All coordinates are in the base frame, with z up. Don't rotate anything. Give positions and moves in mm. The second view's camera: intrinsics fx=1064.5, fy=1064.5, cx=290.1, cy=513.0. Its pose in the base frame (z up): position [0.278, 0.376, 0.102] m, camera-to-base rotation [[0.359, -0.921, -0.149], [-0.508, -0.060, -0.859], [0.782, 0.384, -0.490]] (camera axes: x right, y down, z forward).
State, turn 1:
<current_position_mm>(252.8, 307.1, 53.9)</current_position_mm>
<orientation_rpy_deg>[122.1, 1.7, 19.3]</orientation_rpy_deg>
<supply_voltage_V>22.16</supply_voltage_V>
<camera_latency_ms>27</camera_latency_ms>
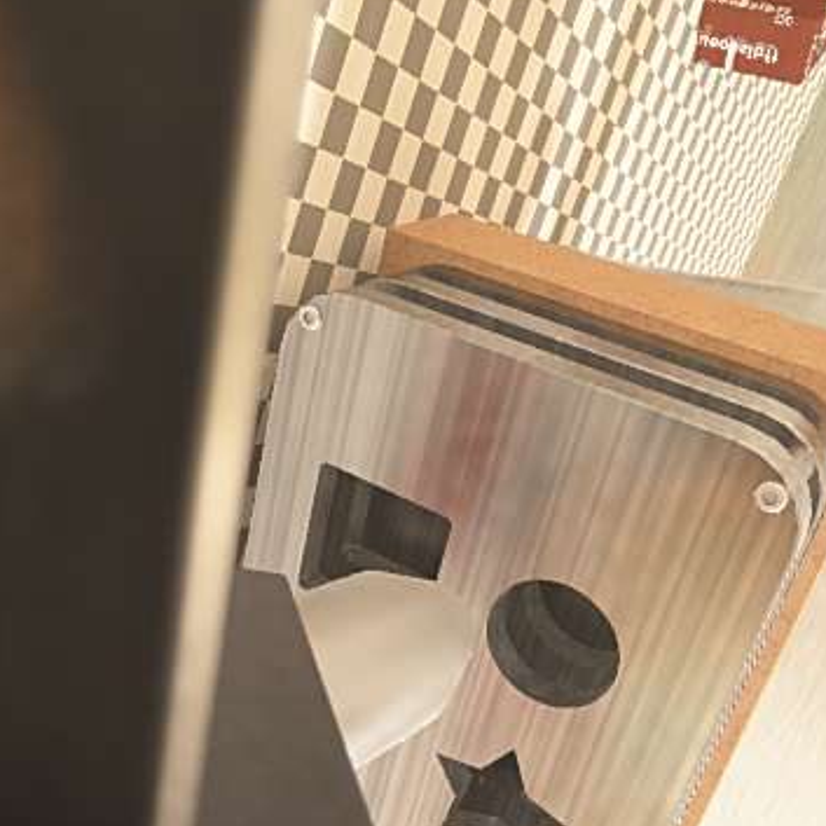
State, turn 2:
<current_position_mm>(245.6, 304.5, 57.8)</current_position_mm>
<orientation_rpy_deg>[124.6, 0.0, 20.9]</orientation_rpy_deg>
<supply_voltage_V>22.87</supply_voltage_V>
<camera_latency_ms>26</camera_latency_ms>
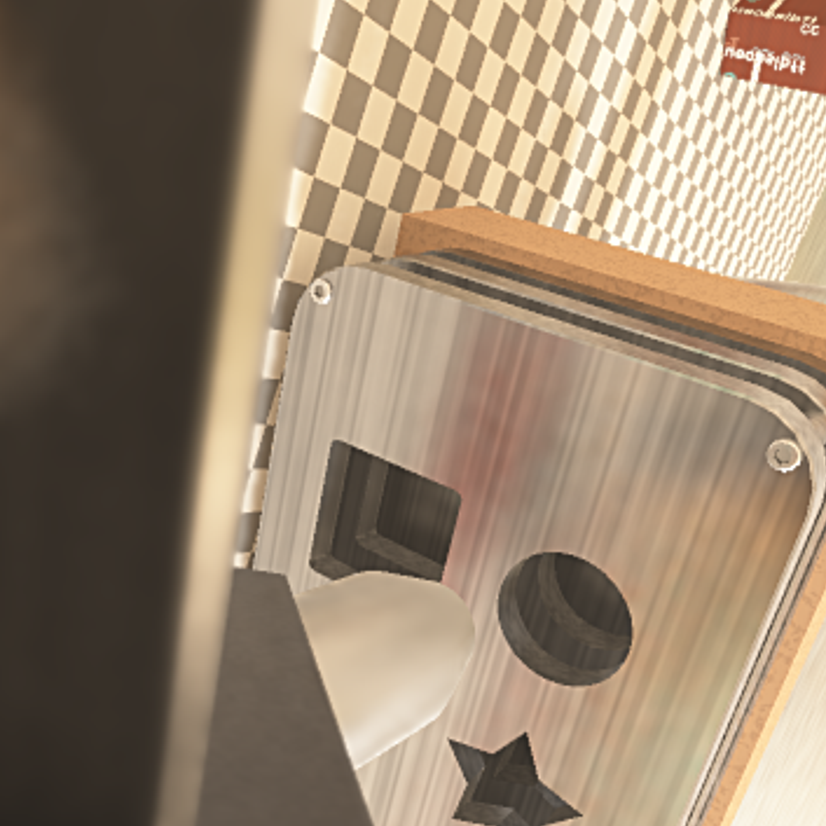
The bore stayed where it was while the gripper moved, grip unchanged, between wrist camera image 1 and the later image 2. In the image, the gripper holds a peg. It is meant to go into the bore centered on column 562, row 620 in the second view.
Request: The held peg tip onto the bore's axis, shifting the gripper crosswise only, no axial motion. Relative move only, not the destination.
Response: (-15.2, -5.8, 1.5)
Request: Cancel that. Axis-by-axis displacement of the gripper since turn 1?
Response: (-7.2, -2.6, 3.9)
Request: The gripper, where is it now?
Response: (245.6, 304.5, 57.8)
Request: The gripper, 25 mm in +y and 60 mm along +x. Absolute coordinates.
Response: (305.6, 329.5, 57.8)
